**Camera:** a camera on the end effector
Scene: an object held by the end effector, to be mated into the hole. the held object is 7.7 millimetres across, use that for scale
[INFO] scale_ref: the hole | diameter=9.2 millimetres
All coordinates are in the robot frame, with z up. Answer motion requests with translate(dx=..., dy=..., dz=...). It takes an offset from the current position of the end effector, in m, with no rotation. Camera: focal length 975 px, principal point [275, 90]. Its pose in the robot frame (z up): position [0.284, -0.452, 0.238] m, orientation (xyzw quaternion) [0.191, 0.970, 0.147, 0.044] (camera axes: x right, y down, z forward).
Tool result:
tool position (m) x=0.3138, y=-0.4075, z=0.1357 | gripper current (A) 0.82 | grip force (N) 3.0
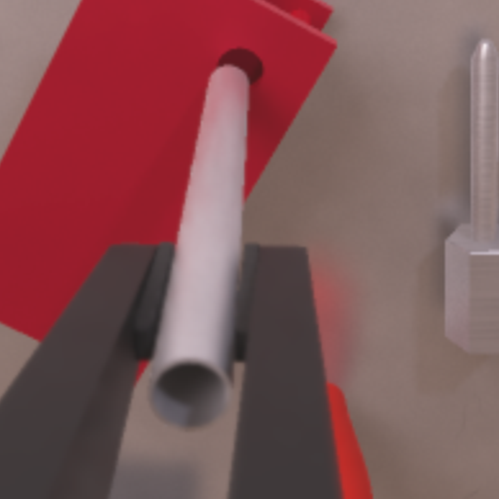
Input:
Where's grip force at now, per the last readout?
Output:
3.0 N
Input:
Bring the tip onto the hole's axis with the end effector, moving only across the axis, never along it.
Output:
translate(dx=-0.0023, dy=-0.0008, dz=0.0000)
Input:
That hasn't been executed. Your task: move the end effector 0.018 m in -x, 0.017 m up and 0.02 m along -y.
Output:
translate(dx=-0.0180, dy=-0.0200, dz=0.0170)
